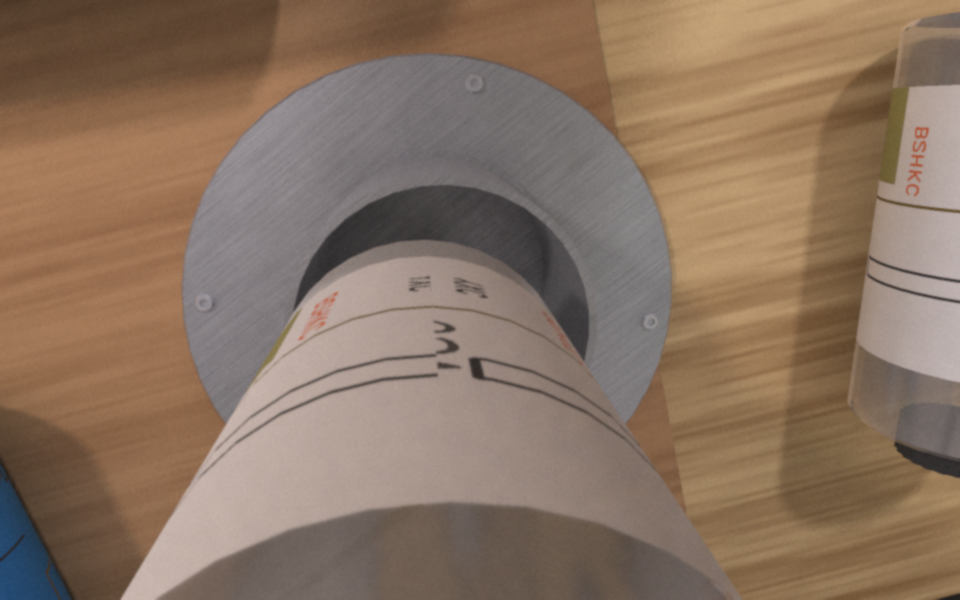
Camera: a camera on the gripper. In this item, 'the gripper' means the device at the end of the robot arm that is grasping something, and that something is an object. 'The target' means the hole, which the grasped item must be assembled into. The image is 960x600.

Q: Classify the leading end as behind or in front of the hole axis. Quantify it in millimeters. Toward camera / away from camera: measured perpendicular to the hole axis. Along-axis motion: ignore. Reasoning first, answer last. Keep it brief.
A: Leading end at [424, 377], hole at [443, 334]
Gap along the axis ≈ 10.5 mm
Pushed straight in, it lands at [423, 361]
Its miss has a component of 25.2 px away from the viewer
Scale that way ≈ 3.93 px/mm
Offset = 25.2 / 3.93 = 6.4 mm
=> 6.4 mm behind
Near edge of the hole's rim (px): [433, 185]
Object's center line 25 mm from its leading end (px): [425, 427]
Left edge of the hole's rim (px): [293, 346]
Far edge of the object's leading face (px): [433, 494]
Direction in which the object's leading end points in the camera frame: [-0.09, -0.26, 0.96]
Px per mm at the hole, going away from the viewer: 4.0
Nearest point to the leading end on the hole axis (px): [445, 349]
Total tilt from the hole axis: 0°
